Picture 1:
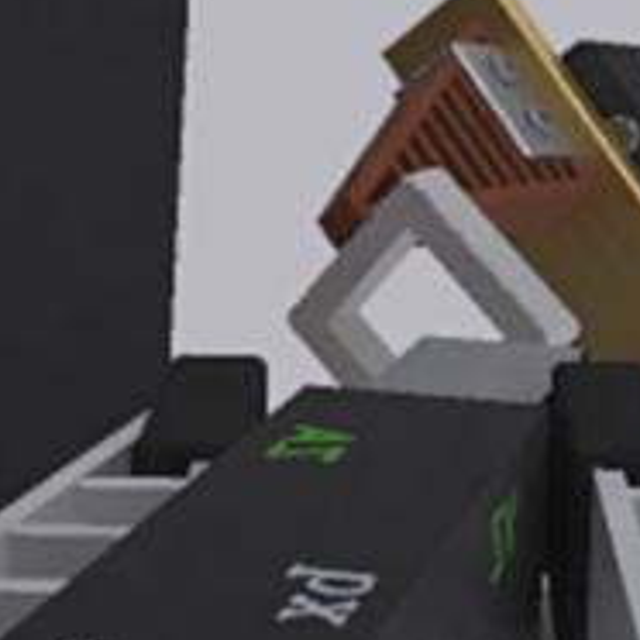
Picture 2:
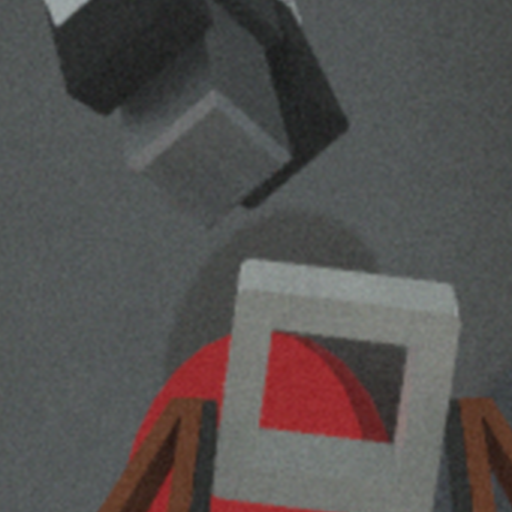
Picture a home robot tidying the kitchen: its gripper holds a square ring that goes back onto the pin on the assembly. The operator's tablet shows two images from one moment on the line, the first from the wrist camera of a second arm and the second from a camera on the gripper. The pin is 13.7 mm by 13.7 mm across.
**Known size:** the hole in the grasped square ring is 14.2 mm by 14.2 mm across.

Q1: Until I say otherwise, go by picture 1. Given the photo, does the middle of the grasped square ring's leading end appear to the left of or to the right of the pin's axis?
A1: left
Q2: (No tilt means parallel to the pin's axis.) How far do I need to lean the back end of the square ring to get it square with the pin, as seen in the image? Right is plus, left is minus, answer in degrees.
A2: -17°
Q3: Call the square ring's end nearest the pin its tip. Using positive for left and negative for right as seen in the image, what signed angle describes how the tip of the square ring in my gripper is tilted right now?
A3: 17°
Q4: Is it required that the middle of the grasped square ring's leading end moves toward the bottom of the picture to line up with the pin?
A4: yes
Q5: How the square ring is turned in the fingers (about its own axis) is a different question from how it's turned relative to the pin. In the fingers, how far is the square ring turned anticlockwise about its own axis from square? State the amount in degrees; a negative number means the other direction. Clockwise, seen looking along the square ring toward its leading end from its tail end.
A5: -8
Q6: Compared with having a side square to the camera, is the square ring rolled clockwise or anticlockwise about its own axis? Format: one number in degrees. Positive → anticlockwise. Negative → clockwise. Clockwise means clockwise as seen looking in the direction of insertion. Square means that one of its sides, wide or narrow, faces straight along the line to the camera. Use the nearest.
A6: -24
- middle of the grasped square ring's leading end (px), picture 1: [412, 329]
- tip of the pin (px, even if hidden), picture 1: [502, 416]
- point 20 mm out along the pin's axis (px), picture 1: [547, 361]
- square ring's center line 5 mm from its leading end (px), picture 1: [438, 319]
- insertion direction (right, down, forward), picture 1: [-0.27, 0.20, -0.94]
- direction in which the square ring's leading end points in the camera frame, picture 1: [-0.53, 0.18, -0.83]
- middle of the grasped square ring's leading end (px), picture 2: [334, 370]
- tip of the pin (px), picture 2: [211, 167]
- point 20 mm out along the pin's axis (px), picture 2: [232, 290]
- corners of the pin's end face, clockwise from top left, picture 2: [139, 170], [215, 106], [281, 164], [207, 227]
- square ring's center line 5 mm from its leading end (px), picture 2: [335, 400]
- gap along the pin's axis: 22 mm
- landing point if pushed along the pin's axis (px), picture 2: [297, 226]
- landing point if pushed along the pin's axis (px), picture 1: [348, 386]
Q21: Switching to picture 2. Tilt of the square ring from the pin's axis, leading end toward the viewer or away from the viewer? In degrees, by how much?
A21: away, 14°
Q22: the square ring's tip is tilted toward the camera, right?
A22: no
